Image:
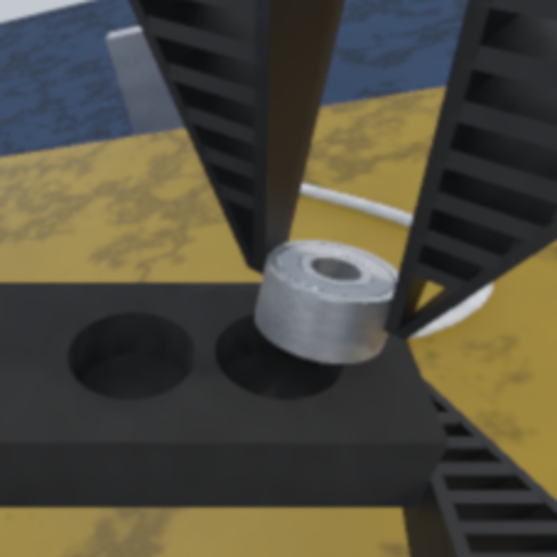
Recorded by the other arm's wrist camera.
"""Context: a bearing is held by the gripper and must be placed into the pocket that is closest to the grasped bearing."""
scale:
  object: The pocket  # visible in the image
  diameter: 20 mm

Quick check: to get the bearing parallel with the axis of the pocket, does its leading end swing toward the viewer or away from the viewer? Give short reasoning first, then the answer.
If it were straight, the bearing would be seen about 51° from end-on
It's seen about 62° from end-on
Its tail end leans 62 - 51 = 11° away from the viewer, so its leading end points toward the viewer
Final answer: away
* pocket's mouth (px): [279, 353]
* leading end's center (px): [318, 326]
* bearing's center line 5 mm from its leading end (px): [327, 296]
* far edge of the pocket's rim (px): [288, 314]
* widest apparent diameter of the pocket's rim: 130 px
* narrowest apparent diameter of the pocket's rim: 85 px
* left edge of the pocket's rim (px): [216, 341]
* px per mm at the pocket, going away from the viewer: 4.3
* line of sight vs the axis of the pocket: 48°
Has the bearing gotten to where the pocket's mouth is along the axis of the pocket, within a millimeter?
no
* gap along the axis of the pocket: 5.4 mm
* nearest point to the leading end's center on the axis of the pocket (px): [283, 325]
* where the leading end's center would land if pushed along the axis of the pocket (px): [312, 353]
